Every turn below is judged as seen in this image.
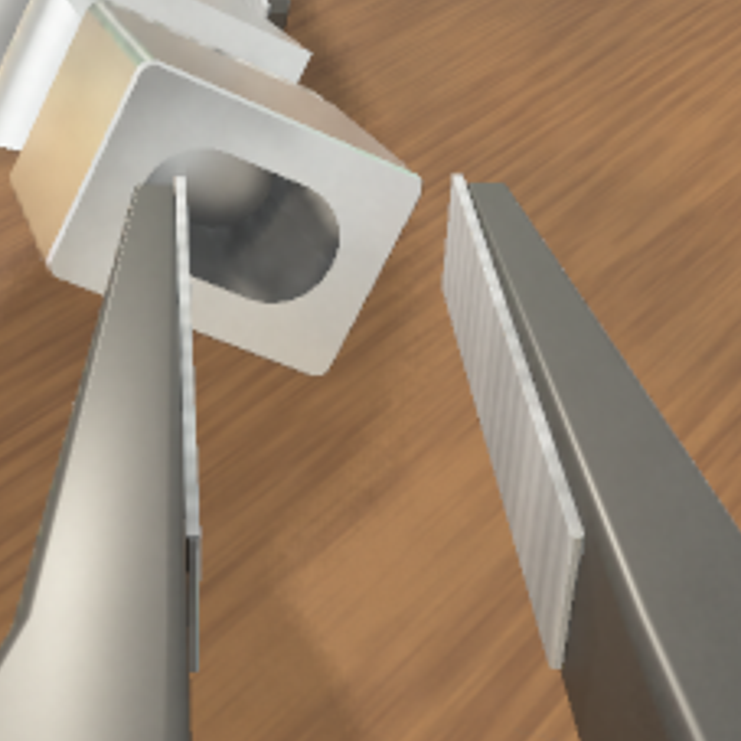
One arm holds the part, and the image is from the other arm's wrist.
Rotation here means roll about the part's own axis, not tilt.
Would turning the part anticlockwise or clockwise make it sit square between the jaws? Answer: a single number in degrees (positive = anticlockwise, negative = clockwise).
24
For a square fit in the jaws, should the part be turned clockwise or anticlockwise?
anticlockwise
